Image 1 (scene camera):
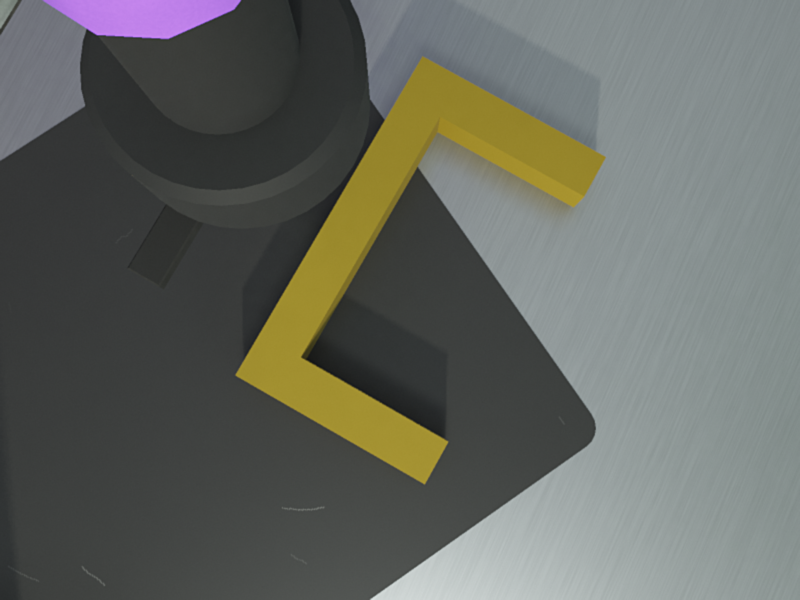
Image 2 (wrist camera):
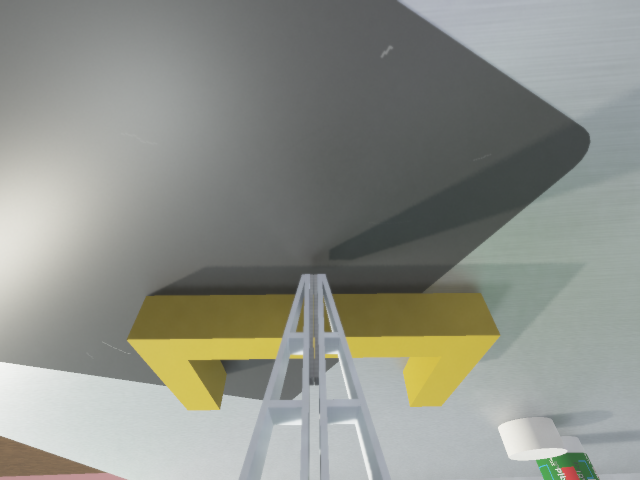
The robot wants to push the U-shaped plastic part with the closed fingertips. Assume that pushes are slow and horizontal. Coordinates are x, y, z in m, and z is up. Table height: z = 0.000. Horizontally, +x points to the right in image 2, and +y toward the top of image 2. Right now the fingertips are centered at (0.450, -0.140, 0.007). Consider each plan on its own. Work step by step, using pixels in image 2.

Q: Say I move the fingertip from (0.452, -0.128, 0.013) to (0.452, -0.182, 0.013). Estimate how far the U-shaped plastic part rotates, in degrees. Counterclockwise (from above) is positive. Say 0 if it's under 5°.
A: Center of mass: (315, 347)
Path: (320, 271) to (319, 341)
Looking along the push, its line passes 0.002 m left of the center of mass.
That leaves almost no lever to turn it.
Answer: 0

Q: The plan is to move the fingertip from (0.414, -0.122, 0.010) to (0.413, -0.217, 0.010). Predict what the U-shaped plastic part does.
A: Center of mass: (315, 347)
Path: (214, 255) to (251, 366)
Looking along the push, its line passes 0.037 m right of the center of mass.
Pushing on the right turns it counterclockwise.
Answer: It slides, and turns counterclockwise by about 30° (seen from above).

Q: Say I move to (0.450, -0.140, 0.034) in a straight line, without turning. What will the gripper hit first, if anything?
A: Path of the gripper's tip: (313, 279) to (313, 339)
Height above the table: 0.007 m to 0.034 m
Nothing is in the way.
Answer: Nothing
